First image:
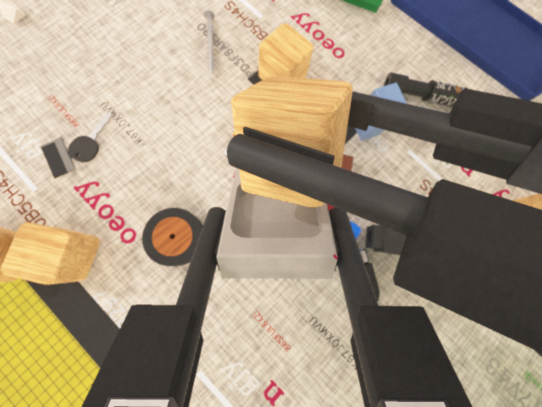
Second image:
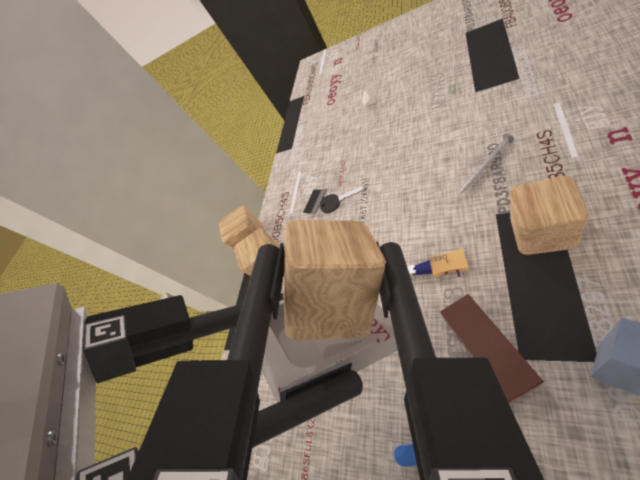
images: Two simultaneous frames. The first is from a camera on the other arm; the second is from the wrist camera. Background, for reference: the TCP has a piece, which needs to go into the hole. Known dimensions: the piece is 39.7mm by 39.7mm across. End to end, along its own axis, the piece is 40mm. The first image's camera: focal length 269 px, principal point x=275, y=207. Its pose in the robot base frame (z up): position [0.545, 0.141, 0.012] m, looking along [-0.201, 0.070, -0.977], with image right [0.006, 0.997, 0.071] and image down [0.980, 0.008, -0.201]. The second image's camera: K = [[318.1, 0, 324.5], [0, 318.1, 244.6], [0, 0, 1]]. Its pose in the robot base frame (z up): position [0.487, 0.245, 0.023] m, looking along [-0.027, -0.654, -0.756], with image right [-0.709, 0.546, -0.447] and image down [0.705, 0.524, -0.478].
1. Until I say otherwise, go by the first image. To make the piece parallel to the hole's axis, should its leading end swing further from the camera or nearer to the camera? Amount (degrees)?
4.9° further
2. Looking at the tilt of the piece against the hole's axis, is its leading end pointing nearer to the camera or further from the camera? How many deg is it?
4.9° nearer
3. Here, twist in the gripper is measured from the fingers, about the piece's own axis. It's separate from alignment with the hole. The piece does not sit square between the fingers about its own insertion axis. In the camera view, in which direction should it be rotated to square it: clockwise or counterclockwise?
Clockwise
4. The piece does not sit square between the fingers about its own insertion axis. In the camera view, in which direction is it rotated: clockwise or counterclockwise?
Counterclockwise
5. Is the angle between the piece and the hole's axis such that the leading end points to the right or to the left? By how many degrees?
1.4° right
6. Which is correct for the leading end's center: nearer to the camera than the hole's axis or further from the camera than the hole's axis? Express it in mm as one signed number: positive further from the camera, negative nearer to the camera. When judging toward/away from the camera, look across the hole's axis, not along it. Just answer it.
+1.0
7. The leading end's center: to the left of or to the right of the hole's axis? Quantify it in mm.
7.9 mm right
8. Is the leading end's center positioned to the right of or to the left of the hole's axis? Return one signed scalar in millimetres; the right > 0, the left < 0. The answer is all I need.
+7.9
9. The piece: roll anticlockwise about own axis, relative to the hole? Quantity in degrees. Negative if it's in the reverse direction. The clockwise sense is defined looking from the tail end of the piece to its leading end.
-22.6
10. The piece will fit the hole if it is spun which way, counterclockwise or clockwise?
counterclockwise
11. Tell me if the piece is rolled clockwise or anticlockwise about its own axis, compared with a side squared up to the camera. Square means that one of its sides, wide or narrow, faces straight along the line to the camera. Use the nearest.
clockwise
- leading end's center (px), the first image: x=293, y=178
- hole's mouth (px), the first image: x=276, y=205
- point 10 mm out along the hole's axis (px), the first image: x=276, y=190
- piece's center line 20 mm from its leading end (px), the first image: x=294, y=139
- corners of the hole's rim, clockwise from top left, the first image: x=238, y=179, x=315, y=179, x=325, y=238, x=228, y=237
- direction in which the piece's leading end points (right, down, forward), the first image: [0.02, 0.79, 0.61]
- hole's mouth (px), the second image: x=315, y=323
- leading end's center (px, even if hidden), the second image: x=324, y=310
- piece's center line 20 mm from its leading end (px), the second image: x=328, y=277
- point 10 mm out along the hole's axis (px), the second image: x=315, y=310
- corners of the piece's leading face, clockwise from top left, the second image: x=285, y=287, x=353, y=286, x=370, y=337, x=287, y=340
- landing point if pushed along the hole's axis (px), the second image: x=323, y=332
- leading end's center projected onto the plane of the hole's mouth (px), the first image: x=291, y=204
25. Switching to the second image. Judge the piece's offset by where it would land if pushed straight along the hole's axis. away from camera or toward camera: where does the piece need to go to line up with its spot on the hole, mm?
away from camera, 6.5 mm
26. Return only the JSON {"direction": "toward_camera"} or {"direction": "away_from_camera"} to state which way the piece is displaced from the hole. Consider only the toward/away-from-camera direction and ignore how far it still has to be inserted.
{"direction": "toward_camera"}
